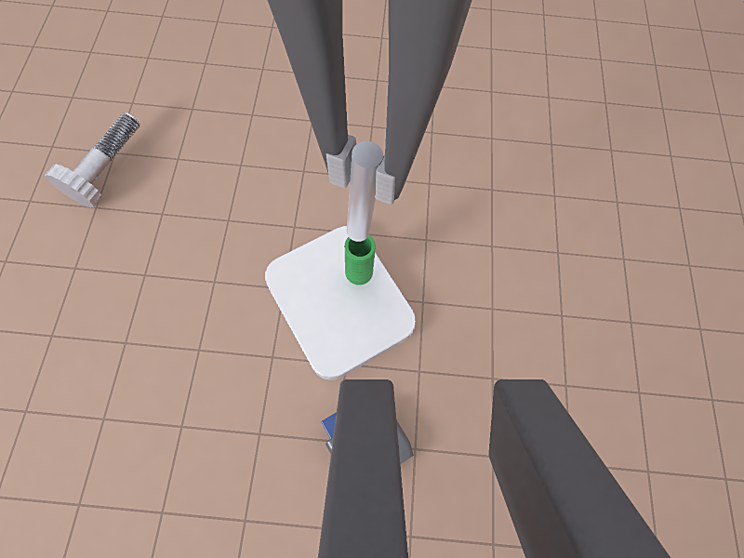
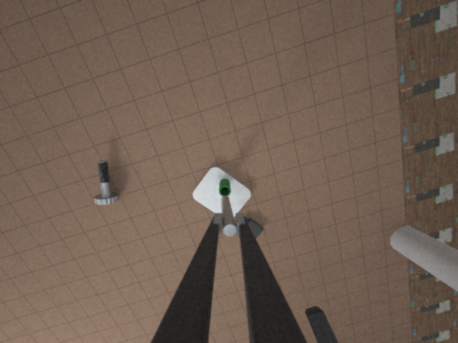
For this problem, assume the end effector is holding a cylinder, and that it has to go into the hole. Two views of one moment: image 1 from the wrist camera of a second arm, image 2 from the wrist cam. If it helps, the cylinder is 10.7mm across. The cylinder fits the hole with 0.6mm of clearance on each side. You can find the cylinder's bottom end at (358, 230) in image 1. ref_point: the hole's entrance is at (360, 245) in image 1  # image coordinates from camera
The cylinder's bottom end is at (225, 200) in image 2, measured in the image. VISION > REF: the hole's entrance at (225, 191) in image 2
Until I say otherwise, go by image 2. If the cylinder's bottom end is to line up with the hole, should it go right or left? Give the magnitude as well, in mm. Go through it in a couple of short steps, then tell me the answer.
Leading end at (225, 200), hole at (225, 191)
Gap along the axis ≈ 21.1 mm
Pushed straight in, it lands at (224, 193)
Its miss has a component of 0.1 px left
Scale that way ≈ 0.78 px/mm
Offset = 0.1 / 0.78 = 0.1 mm
Final answer: Right, 0.1 mm
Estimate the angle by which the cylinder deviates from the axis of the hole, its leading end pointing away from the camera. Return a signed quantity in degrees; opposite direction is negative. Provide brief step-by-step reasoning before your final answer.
Leading end at (225, 200)
50 mm back along its center line: (229, 224)
If it were straight, that would be at (226, 223)
The difference has a component of 0.7 px farther from the camera
At about 1.06 px/mm, that's 0.7 / 1.06 = 0.7 mm
Its rear end leans asin(0.7 / 50) = 1° that way, so its leading end points closer to the camera
Final answer: -1
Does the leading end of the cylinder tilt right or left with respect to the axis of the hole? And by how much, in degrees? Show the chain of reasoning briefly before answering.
Leading end at (225, 200)
50 mm back along its center line: (229, 224)
If it were straight, that would be at (226, 223)
The difference has a component of 2.9 px right
At about 1.18 px/mm, that's 2.9 / 1.18 = 2.5 mm
Its rear end leans asin(2.5 / 50) = 3° that way, so its leading end points left
Final answer: Left, 3 deg
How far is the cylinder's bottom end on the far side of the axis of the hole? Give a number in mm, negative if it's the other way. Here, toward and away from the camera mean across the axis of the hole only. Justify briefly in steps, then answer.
Image 2: leading end at (225, 200), hole at (225, 191)
Image 1: leading end at (358, 230), hole at (360, 245)
Let g be the gap along the axis, d the offset away from image 2's camera, and s the offset to the right in image 2
s ≈ -0.1 mm
In image 2 it looks 10.0 mm out along the axis: 0.34 g + 0.94 d = 10.0
In image 1 it looks 6.8 mm out along the axis: 0.44 g - 0.85 d - 0.3 s = 6.8
Solving: g = 21.2 mm, d = 3.0 mm
Final answer: 3.0
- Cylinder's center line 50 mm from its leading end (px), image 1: (365, 169)
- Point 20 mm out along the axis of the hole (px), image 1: (360, 226)
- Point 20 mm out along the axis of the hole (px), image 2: (225, 197)
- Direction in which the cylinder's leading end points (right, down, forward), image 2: [-0.09, -0.23, 0.97]
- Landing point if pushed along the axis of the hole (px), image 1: (357, 250)
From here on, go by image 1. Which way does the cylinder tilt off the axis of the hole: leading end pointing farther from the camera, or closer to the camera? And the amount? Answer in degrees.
Farther, 2 deg
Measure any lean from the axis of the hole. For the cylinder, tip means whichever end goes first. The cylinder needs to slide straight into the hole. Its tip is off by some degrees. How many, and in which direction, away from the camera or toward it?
2 degrees, away from the camera.
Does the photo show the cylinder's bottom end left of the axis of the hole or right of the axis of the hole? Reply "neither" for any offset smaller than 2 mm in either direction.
neither
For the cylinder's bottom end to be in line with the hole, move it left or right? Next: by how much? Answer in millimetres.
Right, 1.1 mm
